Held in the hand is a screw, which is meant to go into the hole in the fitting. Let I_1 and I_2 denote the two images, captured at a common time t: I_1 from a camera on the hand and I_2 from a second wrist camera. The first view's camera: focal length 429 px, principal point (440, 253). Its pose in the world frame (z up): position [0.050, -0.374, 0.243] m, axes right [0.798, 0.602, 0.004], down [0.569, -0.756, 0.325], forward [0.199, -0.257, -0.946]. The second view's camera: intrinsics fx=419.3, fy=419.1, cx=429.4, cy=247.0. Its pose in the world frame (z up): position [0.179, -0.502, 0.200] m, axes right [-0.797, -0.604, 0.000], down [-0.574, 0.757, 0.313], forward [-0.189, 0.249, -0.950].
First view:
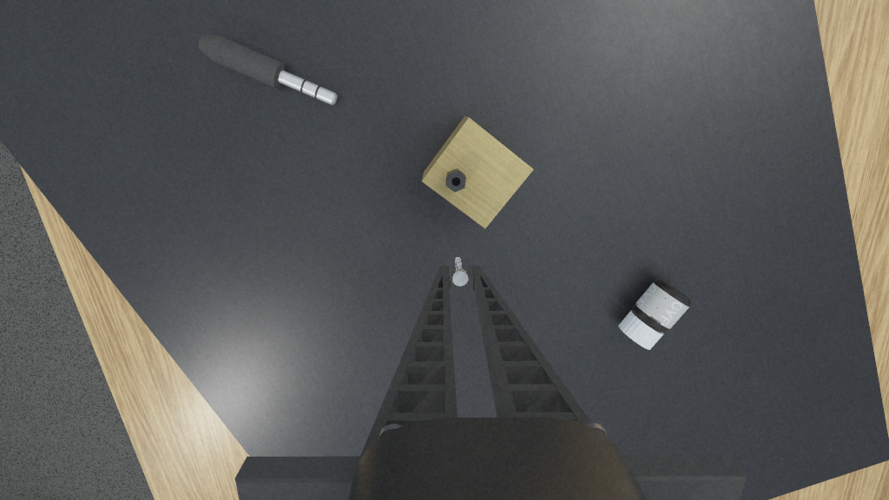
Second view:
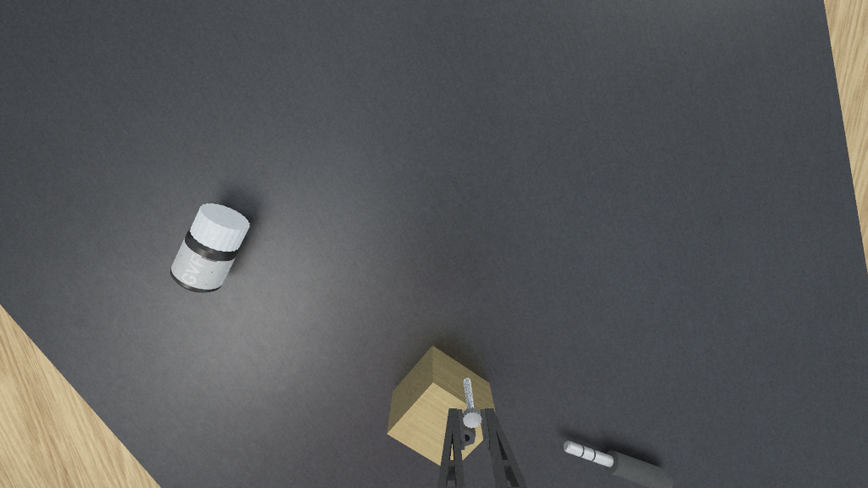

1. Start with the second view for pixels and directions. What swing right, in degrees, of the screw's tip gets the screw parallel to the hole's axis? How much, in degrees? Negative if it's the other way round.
0.0
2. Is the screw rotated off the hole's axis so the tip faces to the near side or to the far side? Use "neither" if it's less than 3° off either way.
neither
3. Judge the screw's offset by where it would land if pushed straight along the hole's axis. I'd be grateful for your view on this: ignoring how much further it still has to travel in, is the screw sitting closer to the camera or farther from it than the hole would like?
closer
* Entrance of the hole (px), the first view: (456, 181)
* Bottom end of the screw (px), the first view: (457, 259)
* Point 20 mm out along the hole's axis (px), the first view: (457, 189)
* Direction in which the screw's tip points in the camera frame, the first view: [0.00, -0.32, 0.95]
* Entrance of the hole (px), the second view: (465, 438)
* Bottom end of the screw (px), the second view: (466, 380)
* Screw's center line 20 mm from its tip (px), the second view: (471, 412)
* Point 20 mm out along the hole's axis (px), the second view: (469, 473)
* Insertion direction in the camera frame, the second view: [0.00, -0.31, 0.95]
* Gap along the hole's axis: 7 mm
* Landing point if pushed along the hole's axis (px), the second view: (465, 371)
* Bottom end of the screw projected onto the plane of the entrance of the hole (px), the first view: (457, 255)
